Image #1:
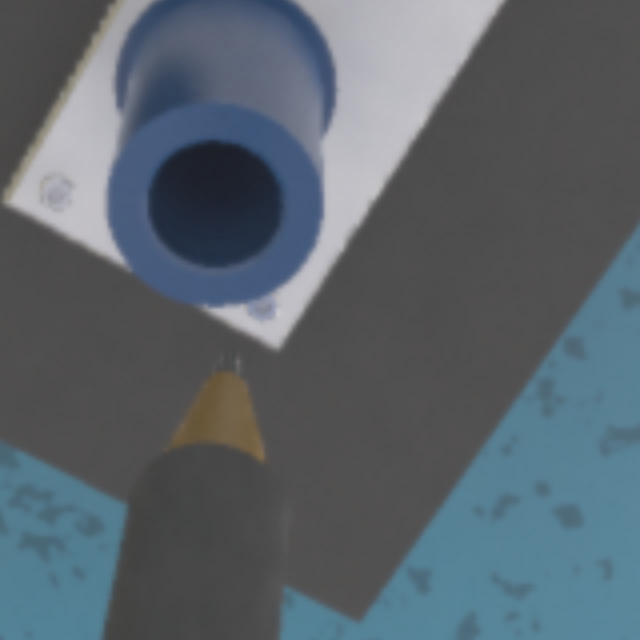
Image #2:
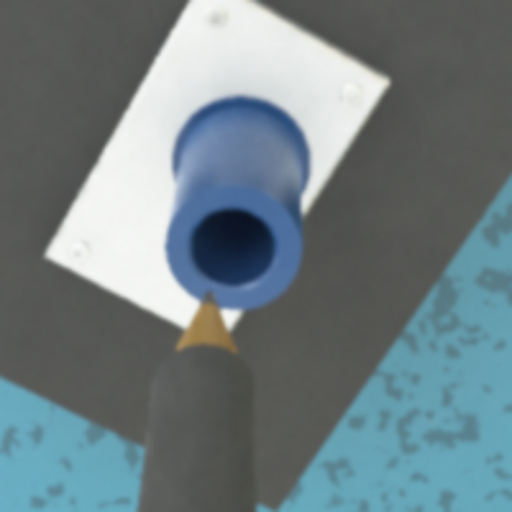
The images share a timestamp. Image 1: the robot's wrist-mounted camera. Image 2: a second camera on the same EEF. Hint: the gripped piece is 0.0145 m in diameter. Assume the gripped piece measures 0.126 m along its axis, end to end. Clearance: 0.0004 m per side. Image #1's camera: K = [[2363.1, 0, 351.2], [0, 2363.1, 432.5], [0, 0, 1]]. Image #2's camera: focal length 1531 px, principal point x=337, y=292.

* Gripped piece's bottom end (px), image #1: x=230, y=355
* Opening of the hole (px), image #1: x=214, y=207
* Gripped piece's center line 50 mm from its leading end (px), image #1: x=194, y=619
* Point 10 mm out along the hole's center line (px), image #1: x=211, y=240
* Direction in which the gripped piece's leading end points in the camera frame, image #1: [0.01, -0.47, 0.88]
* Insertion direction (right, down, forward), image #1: [-0.02, -0.45, 0.90]
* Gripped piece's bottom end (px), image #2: x=209, y=294
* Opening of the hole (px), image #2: x=232, y=249
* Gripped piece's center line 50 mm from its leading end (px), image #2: x=200, y=453
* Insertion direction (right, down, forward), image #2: [-0.02, -0.43, 0.90]
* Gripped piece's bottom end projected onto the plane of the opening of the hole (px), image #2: x=218, y=223
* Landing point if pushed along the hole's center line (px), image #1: x=237, y=248
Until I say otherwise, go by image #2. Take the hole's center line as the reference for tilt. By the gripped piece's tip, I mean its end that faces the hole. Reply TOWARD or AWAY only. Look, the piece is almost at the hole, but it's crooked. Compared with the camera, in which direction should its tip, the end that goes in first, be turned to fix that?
TOWARD
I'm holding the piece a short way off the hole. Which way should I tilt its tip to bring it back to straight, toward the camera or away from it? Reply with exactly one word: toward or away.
toward
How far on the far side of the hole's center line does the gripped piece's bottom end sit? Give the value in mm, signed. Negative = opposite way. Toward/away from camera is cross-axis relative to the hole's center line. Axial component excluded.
-4.7
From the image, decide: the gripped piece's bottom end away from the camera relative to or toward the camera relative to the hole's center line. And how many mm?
Toward, 4.7 mm
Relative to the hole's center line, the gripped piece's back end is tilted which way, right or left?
Right
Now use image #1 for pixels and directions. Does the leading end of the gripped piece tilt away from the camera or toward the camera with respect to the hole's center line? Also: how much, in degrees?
Toward, 2°
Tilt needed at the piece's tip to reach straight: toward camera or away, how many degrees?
Away, 2°
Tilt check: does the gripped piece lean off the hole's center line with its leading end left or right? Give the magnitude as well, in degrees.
Right, 2°
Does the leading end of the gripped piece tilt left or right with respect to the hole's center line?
Right
